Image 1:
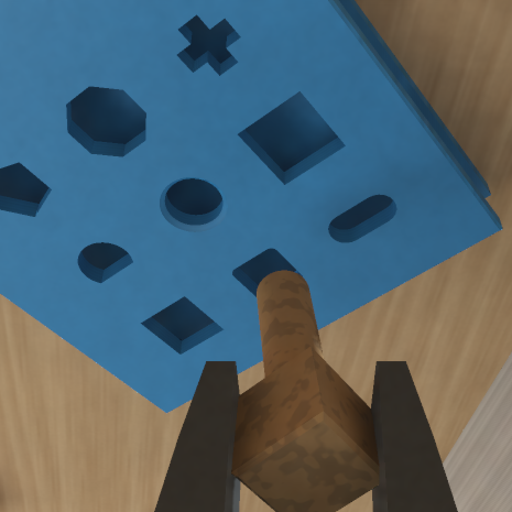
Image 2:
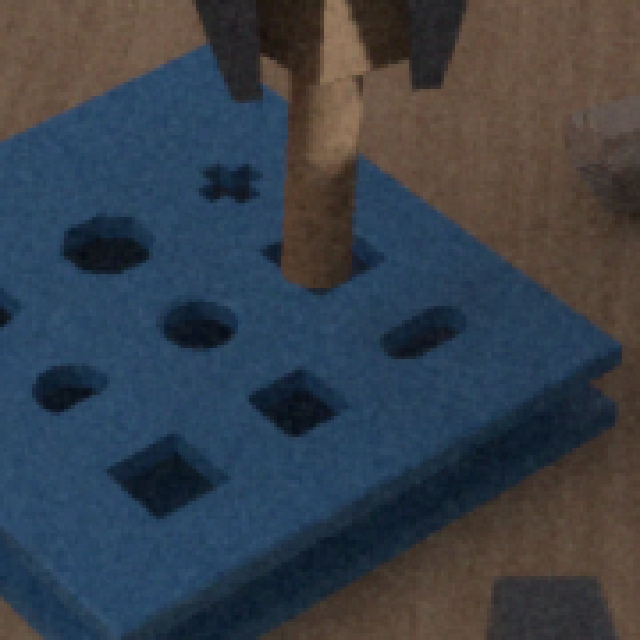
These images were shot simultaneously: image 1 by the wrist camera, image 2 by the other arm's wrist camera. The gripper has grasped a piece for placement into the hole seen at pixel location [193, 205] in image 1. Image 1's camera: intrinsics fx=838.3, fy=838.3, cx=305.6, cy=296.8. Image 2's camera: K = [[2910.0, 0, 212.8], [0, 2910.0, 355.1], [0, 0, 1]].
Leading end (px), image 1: (283, 293)
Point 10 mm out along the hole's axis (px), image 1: (189, 253)
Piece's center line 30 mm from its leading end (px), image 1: (307, 447)
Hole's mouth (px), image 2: (200, 320)
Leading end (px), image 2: (316, 271)
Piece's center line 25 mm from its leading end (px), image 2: (328, 37)
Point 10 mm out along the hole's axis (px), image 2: (197, 245)
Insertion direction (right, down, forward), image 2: [0.02, 0.75, 0.66]
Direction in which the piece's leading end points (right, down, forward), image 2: [-0.03, 0.87, 0.49]
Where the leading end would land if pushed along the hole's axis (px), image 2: (316, 356)
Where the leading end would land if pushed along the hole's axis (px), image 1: (281, 239)
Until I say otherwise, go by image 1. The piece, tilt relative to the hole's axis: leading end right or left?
Left
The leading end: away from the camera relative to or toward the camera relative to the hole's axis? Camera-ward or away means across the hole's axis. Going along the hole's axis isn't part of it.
Away
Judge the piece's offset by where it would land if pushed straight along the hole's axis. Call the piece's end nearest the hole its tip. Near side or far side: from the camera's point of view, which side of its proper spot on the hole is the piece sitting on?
Far side
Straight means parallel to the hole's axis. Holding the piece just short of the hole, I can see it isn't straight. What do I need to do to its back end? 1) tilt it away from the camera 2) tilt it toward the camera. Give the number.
1
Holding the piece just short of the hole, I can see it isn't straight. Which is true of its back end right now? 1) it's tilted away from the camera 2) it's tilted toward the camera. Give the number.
2
